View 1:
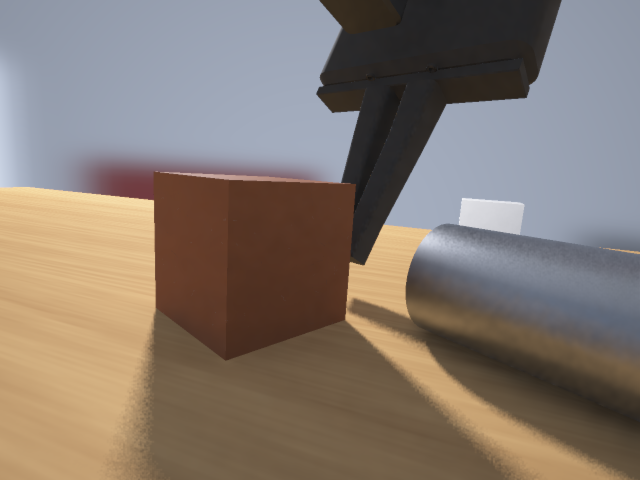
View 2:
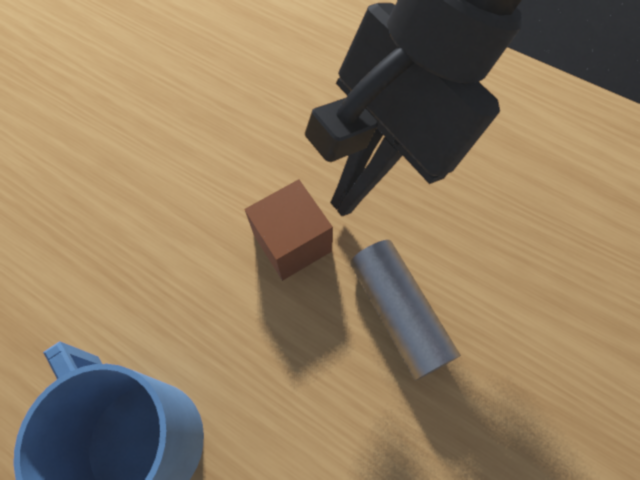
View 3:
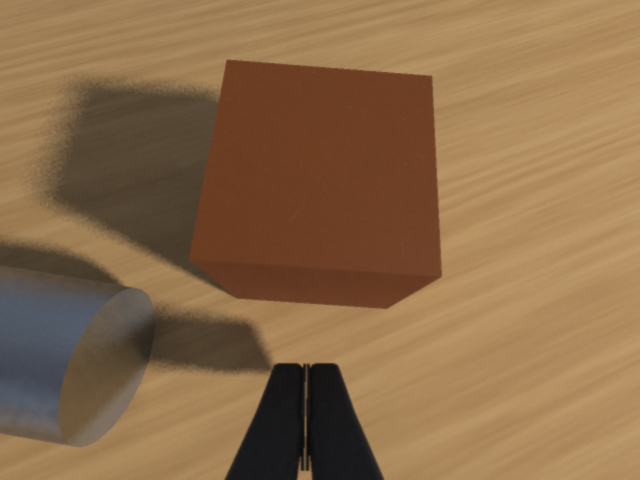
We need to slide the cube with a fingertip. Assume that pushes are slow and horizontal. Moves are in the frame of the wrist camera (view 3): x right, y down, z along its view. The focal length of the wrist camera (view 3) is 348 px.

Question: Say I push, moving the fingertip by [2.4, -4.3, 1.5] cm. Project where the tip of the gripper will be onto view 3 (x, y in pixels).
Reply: [382, 230]

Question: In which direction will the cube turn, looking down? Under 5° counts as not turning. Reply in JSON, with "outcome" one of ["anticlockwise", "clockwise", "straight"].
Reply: {"outcome": "anticlockwise"}

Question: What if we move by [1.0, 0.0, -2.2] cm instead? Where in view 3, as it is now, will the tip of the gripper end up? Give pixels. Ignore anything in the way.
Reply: [351, 430]

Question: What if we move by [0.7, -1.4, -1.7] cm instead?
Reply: [332, 355]

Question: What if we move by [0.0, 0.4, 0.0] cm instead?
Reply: [306, 399]
